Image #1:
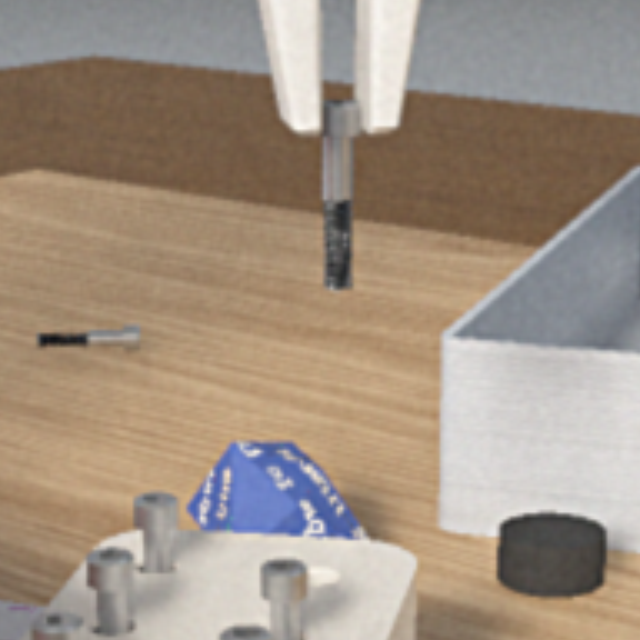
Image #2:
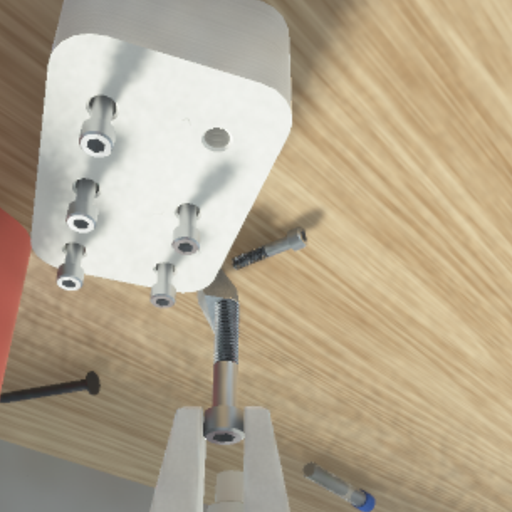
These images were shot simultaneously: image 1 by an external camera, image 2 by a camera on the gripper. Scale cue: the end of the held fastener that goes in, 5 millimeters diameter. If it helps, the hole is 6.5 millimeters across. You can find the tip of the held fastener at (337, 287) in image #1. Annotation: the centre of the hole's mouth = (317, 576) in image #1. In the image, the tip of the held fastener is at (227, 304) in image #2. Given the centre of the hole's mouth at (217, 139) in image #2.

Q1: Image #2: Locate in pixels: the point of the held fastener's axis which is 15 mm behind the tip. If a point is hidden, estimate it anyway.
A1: (225, 367)
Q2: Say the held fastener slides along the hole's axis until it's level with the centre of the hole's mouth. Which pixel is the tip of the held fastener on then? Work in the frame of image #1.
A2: (338, 572)
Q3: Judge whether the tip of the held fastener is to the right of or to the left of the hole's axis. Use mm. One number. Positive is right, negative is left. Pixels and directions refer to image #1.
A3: 3.5
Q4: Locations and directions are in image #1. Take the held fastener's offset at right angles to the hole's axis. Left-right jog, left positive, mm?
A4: 3.5 mm
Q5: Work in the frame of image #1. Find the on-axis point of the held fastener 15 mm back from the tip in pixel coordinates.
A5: (337, 196)
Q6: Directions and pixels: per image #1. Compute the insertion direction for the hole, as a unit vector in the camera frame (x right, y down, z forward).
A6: [0.00, 0.94, 0.35]
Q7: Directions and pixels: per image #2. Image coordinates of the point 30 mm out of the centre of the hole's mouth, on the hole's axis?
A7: (213, 234)
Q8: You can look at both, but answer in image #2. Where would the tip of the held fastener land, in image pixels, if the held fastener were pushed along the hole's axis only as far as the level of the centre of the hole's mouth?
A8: (232, 136)
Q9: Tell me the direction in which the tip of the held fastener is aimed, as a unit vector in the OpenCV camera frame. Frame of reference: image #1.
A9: [0.00, 0.94, 0.35]
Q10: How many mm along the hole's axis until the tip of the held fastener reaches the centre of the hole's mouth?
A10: 49.6 mm
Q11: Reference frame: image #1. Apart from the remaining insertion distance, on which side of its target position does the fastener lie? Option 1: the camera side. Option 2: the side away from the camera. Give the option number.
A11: 2
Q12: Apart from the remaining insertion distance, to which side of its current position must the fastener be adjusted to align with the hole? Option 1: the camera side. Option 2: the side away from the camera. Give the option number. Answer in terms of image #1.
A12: 1
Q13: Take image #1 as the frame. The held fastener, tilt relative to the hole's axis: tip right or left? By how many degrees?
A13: 0°
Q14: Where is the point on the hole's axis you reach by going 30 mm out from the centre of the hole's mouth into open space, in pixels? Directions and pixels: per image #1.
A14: (316, 406)
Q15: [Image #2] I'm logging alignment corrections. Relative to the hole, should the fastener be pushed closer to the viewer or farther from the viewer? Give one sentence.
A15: It should be pushed farther from the viewer.
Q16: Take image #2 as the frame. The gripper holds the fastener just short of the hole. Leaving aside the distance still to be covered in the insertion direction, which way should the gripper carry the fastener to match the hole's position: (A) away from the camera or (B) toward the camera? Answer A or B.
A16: A
